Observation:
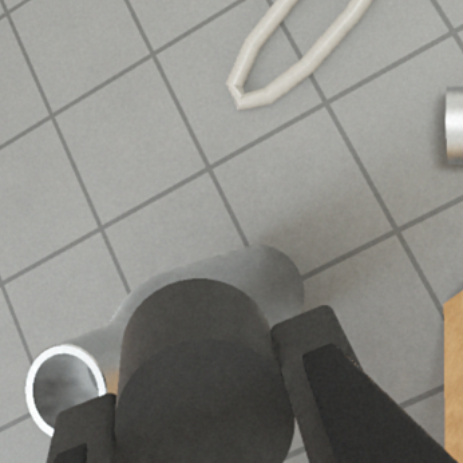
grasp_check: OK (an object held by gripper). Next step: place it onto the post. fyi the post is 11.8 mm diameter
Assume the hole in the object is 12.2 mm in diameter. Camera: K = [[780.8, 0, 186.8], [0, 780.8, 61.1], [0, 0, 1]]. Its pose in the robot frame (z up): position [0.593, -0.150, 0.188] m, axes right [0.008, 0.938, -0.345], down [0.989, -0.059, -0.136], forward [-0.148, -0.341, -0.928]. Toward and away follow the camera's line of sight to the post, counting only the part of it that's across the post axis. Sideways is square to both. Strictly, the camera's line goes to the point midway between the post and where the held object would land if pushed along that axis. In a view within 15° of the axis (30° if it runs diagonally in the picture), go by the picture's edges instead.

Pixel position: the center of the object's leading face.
(197, 349)
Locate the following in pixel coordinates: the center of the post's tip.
(64, 392)
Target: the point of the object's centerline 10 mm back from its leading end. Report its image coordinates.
(202, 399)
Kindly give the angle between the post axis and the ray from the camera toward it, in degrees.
32°
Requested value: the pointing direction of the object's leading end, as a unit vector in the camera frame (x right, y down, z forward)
[-0.04, -0.13, 0.99]
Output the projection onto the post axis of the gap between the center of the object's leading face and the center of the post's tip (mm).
5.6 mm
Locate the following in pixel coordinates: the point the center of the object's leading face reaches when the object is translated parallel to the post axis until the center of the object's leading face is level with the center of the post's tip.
(213, 340)
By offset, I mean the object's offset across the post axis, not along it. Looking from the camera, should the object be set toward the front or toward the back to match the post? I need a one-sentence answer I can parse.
It should be set toward the back.
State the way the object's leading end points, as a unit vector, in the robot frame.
[-0.28, -0.37, -0.89]
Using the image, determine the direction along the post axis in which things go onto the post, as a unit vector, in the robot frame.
[0.00, 0.00, -1.00]
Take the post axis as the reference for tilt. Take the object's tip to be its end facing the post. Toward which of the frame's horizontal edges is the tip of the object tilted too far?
Toward the top edge
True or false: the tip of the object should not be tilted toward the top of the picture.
True
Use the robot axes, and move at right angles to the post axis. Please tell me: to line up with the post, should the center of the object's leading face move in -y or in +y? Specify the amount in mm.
-y, 19.9 mm
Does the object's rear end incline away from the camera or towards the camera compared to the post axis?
towards
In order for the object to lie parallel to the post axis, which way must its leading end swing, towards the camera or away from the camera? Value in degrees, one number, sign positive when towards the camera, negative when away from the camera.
+12
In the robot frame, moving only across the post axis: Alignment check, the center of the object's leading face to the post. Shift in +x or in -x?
+x
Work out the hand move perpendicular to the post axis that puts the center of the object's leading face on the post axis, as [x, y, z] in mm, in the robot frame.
[7.6, -19.9, 0.0]
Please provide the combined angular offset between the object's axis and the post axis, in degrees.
27°
